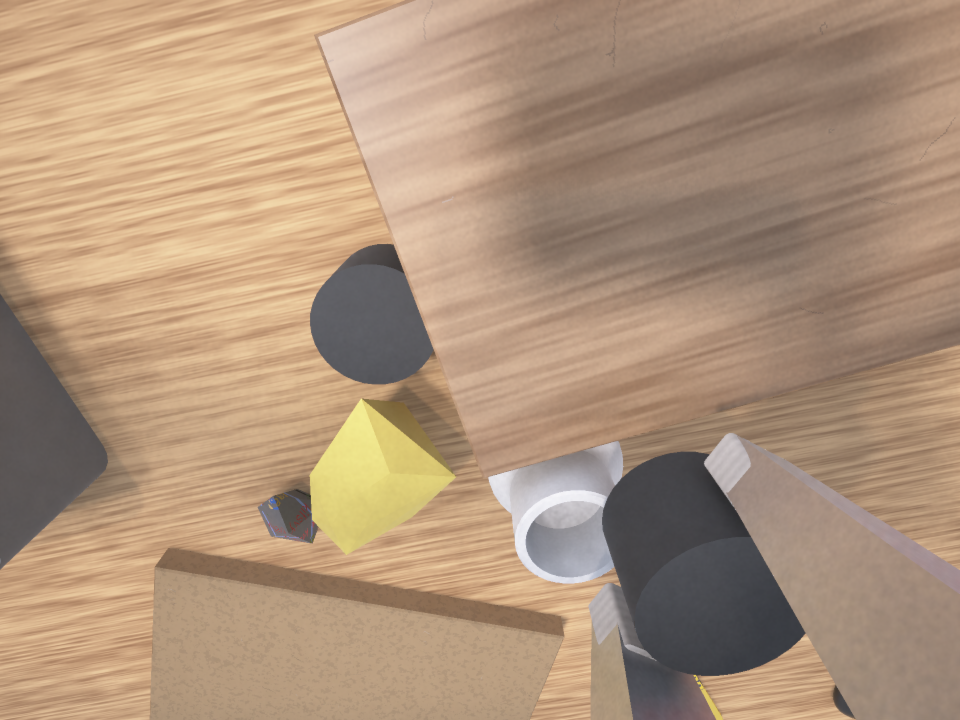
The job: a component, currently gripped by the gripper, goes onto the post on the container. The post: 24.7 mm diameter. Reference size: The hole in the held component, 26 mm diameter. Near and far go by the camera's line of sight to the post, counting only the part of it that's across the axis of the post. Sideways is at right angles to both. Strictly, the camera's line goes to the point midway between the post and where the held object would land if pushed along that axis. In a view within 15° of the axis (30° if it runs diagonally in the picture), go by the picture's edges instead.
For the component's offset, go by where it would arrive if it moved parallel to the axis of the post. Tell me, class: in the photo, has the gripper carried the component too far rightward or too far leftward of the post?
It has carried it too far rightward.
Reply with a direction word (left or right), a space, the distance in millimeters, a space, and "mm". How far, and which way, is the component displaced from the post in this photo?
right 21.4 mm
